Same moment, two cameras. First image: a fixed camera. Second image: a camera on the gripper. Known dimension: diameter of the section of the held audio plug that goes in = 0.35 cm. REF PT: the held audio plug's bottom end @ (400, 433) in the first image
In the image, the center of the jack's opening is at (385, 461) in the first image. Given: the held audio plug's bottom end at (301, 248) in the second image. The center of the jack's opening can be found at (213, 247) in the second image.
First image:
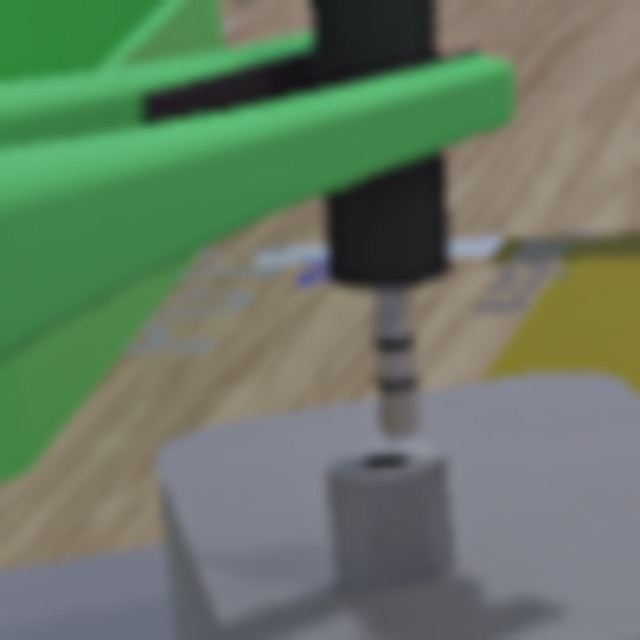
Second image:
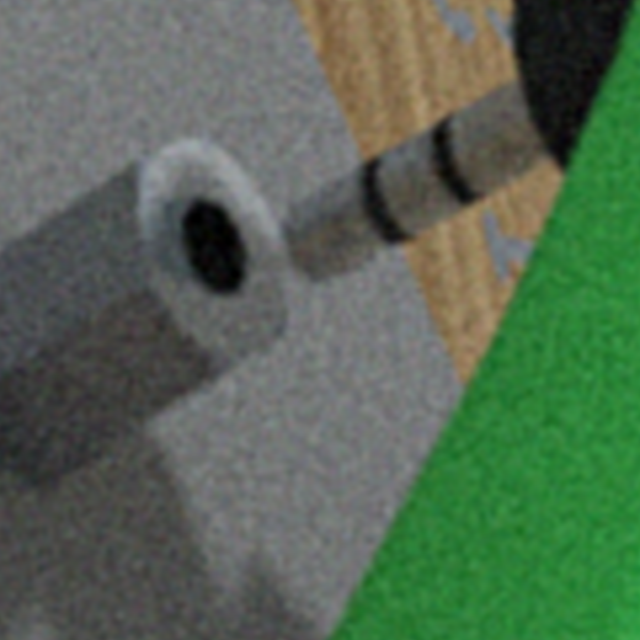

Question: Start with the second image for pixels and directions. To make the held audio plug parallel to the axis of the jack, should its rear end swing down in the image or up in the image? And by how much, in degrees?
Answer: 3.2 degrees up
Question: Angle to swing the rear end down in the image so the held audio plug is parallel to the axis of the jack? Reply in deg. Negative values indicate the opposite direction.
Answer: -3.2
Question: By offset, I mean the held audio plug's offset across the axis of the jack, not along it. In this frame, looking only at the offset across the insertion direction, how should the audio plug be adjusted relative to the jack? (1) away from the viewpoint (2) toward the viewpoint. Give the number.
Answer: 2
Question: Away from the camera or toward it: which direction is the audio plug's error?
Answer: Away from the camera.
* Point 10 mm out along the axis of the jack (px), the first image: (373, 346)
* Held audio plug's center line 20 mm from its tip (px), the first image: (385, 202)
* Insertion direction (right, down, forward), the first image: [0.06, 0.98, 0.19]
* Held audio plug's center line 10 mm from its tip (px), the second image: (500, 137)
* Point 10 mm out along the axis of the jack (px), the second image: (404, 124)
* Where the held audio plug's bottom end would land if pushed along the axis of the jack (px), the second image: (248, 282)
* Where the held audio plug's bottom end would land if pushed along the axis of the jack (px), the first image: (403, 465)
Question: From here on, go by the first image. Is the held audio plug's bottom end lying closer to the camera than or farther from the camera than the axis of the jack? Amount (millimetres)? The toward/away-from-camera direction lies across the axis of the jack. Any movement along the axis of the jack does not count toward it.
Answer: 2 mm closer
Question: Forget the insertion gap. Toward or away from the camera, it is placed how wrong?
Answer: Too much toward the camera
